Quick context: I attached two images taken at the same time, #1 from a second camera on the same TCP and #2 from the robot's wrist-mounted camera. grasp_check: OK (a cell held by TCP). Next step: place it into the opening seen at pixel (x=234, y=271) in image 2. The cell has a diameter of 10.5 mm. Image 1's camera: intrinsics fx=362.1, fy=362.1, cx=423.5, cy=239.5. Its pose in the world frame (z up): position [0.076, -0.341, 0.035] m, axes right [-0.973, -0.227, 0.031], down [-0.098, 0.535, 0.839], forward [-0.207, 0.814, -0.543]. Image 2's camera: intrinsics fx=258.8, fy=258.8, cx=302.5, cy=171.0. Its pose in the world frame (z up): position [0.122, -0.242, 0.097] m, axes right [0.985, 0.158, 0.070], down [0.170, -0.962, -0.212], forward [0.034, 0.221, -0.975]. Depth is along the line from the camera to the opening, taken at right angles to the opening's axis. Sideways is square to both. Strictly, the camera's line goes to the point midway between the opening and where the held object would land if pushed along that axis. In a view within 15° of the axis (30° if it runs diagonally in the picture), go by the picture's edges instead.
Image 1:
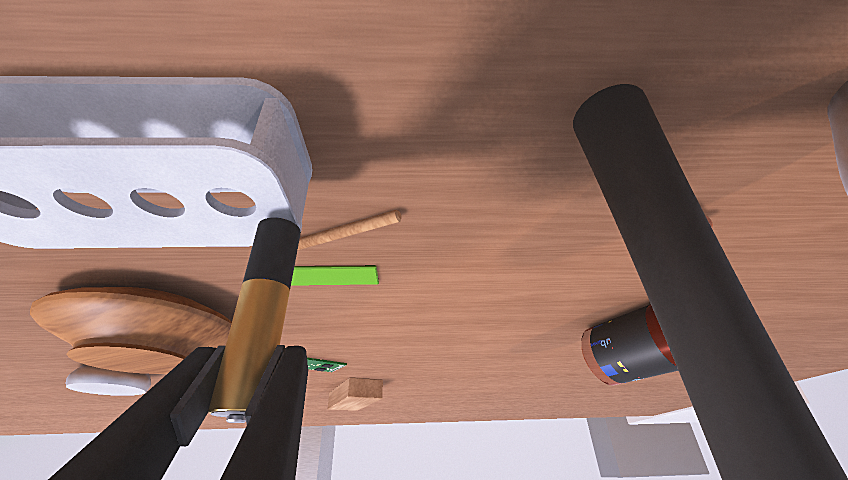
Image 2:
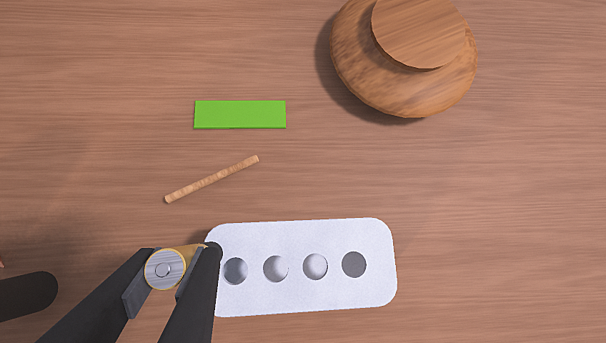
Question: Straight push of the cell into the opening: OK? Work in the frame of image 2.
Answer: Not yet. Shift the cell 10.2 mm right and 7.2 mm down in the image. Then guide it straight in.
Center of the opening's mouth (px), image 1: [231, 203]
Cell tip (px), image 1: [280, 228]
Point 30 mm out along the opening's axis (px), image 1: [192, 320]
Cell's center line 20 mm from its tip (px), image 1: [263, 300]
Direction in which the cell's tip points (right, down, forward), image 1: [-0.03, -0.84, 0.53]
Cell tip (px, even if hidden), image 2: [210, 254]
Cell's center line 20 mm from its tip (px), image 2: [195, 259]
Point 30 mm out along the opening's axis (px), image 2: [217, 286]
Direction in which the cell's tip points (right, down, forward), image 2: [-0.08, 0.22, 0.97]
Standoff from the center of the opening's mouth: 2.3 mm
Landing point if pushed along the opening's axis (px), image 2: [212, 253]
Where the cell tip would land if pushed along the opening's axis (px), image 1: [281, 221]

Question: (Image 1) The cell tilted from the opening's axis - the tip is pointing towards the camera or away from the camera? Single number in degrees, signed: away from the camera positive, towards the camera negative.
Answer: -1
